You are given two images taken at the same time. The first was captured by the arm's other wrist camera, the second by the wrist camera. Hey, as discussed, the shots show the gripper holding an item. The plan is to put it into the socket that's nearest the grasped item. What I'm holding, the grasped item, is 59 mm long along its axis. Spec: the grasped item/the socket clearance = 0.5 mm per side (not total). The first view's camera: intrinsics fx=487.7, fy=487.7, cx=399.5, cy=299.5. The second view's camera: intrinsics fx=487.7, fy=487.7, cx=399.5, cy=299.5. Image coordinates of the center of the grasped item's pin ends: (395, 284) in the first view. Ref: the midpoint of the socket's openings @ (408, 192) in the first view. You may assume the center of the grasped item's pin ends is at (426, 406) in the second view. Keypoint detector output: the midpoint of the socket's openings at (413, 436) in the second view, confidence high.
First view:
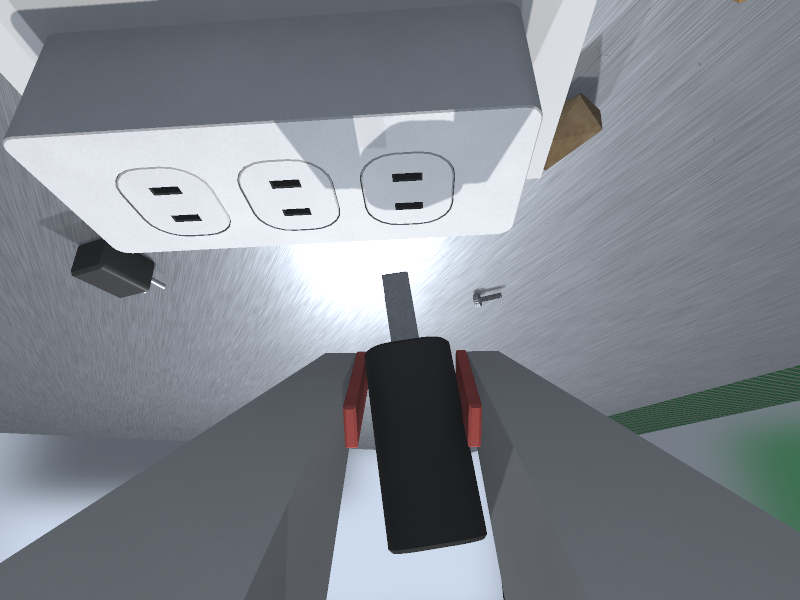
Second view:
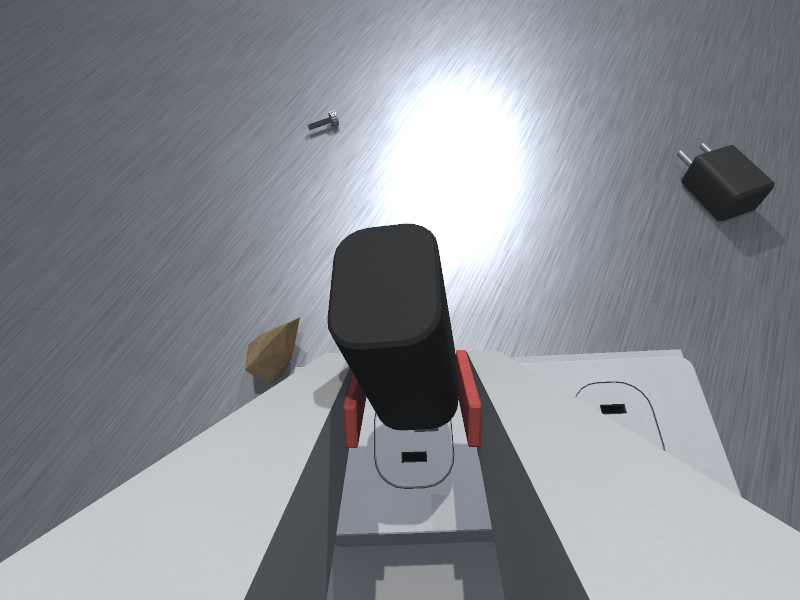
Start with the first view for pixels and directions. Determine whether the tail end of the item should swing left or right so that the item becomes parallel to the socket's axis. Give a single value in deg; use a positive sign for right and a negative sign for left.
-7

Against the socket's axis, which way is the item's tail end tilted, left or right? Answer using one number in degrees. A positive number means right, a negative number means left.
7

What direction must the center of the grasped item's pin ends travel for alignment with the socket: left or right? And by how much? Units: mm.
Right, 4.3 mm

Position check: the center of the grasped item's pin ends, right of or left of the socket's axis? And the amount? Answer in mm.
Left, 4.3 mm

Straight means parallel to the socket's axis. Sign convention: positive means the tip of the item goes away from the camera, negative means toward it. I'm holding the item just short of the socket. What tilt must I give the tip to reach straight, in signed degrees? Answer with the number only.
3

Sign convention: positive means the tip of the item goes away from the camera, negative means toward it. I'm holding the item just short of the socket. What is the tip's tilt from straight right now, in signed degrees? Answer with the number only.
-3
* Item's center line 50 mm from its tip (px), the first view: (429, 494)
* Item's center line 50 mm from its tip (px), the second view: (393, 308)
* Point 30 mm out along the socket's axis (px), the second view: (410, 406)
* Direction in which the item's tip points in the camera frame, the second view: [0.17, 0.55, 0.82]
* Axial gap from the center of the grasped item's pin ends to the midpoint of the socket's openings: 28.7 mm
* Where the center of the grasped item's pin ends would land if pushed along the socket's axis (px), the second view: (426, 436)
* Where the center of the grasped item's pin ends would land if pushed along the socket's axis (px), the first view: (392, 193)

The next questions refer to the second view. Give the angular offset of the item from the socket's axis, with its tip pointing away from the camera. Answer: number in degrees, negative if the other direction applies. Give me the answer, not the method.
-3

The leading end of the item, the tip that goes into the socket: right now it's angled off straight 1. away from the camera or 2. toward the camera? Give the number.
2
